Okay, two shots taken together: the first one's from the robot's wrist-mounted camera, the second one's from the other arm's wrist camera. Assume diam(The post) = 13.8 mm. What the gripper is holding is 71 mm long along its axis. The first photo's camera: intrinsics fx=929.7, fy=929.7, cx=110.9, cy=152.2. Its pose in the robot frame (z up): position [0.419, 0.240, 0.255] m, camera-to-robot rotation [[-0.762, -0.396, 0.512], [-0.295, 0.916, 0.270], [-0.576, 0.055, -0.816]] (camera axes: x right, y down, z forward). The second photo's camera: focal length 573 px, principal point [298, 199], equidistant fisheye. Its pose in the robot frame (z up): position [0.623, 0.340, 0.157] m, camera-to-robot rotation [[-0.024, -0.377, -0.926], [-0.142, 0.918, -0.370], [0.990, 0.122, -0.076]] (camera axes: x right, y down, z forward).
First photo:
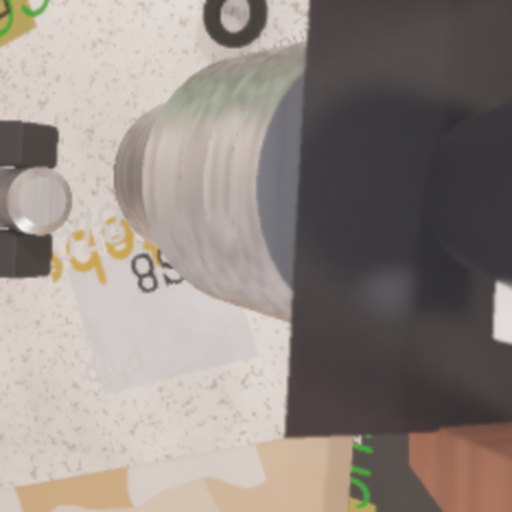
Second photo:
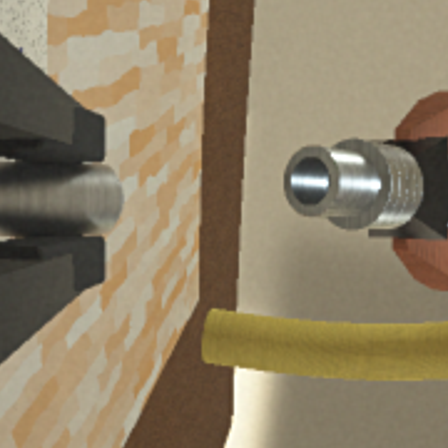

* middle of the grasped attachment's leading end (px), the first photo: [183, 176]
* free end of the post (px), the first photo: [43, 201]
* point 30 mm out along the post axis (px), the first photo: [93, 205]
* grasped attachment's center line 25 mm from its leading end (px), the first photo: [276, 180]
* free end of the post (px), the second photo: [110, 199]
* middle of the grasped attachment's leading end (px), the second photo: [309, 181]
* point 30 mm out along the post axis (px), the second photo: [217, 199]
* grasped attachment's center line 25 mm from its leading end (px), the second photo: [358, 184]
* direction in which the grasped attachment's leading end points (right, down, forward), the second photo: [-0.64, -0.02, -0.77]
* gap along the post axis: 65.8 mm
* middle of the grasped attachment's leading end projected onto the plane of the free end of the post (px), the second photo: [110, 173]
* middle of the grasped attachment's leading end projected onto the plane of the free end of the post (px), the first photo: [44, 175]
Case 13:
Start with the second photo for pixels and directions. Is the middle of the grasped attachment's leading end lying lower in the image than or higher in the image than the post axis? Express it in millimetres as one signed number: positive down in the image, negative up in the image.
-5.1
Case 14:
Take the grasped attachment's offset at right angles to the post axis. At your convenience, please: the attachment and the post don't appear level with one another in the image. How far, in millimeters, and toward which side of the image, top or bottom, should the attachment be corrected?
Toward the bottom, 5.1 mm
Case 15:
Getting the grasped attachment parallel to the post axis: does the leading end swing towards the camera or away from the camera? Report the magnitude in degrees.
towards, 0.9°
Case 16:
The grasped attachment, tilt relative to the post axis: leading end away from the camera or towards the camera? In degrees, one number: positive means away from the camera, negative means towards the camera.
0.9
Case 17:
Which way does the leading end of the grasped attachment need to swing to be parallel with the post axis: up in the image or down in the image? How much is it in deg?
down, 1.2°
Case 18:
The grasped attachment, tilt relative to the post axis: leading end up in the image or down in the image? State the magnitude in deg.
up, 1.2°
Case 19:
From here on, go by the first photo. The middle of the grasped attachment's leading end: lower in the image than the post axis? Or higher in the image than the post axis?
higher
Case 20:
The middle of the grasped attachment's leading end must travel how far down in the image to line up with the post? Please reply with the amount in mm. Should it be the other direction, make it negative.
5.1
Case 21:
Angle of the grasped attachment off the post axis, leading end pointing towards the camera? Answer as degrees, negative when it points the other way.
-0.9
